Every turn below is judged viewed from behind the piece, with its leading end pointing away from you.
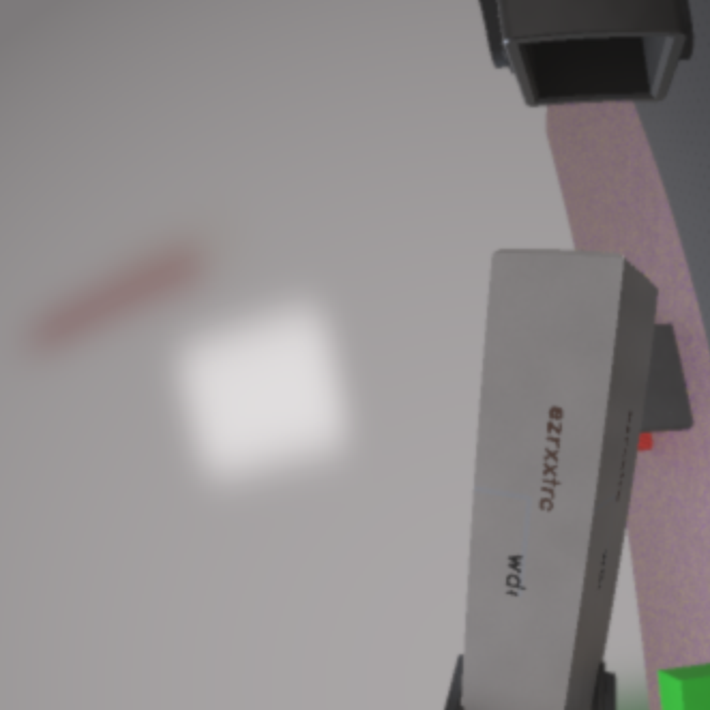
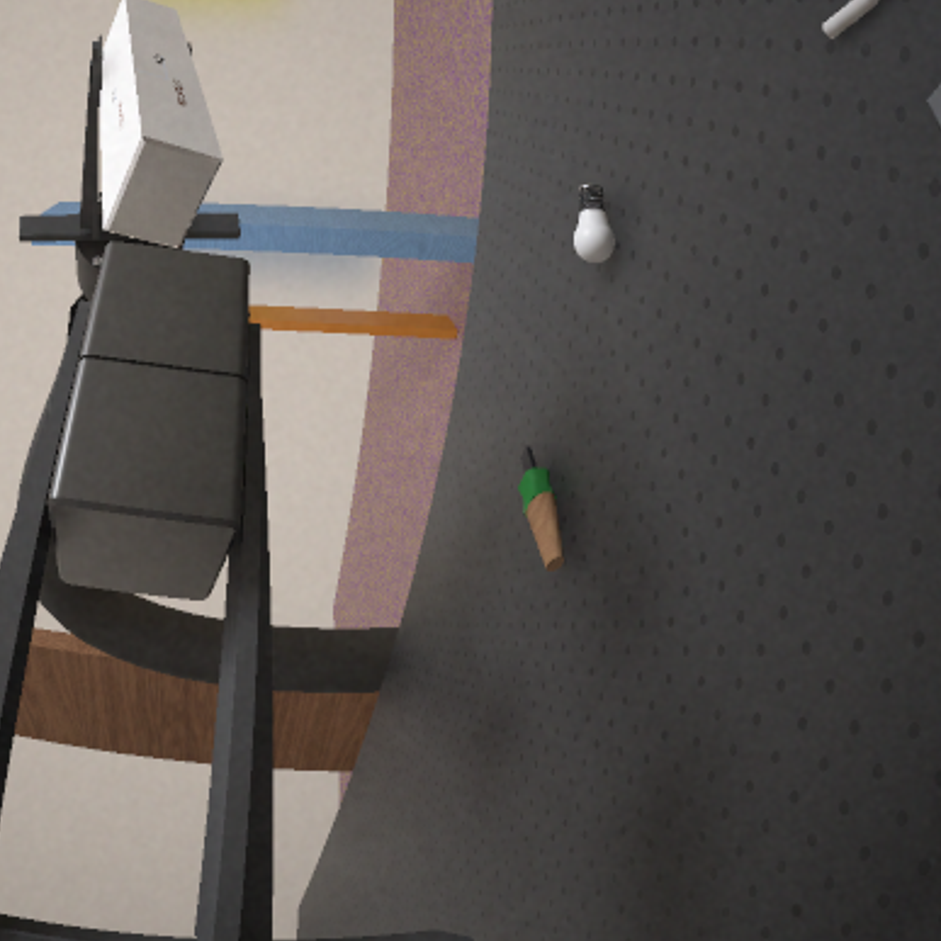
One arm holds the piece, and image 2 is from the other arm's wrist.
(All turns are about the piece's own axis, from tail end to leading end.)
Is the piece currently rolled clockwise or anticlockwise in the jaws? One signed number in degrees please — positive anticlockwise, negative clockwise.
18.0
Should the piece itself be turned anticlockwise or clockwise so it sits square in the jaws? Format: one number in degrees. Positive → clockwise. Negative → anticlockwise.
18.0
